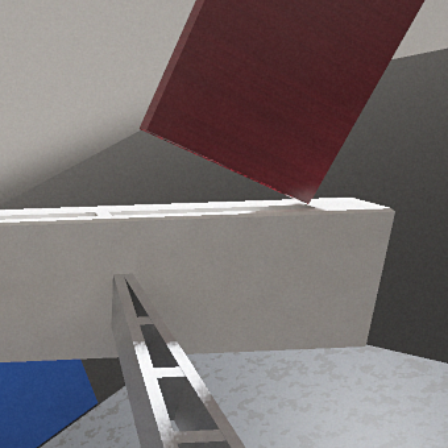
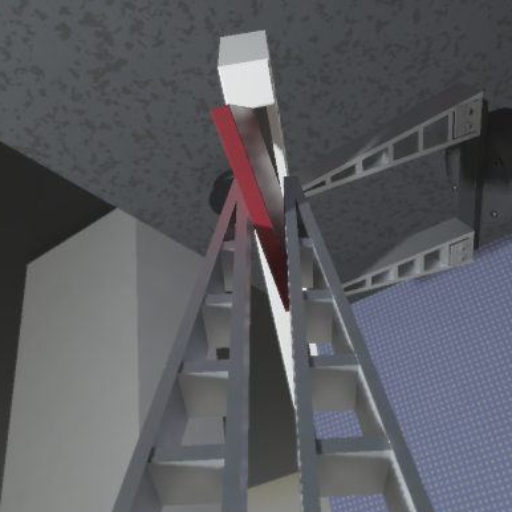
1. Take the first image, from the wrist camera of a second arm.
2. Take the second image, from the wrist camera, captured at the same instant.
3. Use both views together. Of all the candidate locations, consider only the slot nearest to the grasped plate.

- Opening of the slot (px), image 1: (211, 210)
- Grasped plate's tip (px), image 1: (227, 168)
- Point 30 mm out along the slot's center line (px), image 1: (223, 92)
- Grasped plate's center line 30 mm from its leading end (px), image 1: (286, 53)
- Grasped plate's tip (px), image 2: (269, 173)
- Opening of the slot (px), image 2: (270, 168)
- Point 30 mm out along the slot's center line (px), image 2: (273, 204)
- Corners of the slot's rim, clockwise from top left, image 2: (250, 108), (266, 105), (286, 220), (273, 222)
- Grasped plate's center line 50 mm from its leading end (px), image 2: (264, 189)
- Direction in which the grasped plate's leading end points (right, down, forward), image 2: [-0.02, -0.22, 0.98]
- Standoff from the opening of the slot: 10.9 mm
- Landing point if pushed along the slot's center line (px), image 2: (268, 161)
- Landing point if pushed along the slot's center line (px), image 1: (223, 209)

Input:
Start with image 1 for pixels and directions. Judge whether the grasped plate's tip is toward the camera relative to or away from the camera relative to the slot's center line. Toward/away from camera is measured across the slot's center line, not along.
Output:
Away

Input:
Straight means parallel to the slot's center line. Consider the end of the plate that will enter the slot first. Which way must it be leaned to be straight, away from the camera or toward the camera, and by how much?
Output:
Away from the camera, 9.1°

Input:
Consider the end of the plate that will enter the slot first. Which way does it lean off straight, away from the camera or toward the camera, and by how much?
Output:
Toward the camera, 9.1°

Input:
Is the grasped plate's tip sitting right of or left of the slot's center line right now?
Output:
Right

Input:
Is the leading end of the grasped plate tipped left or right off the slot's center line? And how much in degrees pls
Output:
Left, 21.5 degrees

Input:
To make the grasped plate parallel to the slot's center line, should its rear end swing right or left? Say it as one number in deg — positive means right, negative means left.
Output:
-21.5

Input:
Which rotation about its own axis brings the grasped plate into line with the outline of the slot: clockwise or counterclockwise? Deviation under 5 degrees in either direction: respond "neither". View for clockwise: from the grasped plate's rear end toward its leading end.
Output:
Clockwise

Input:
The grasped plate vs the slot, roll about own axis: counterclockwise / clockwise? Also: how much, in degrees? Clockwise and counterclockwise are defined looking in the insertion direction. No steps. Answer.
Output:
Counterclockwise, 10.0 degrees

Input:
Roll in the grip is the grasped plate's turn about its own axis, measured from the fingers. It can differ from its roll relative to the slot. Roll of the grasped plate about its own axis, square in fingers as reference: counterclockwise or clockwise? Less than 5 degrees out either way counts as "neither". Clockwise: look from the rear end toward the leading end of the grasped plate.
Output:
Counterclockwise

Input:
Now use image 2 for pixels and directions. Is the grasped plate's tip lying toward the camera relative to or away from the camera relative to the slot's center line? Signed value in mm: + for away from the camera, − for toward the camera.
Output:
-3.4
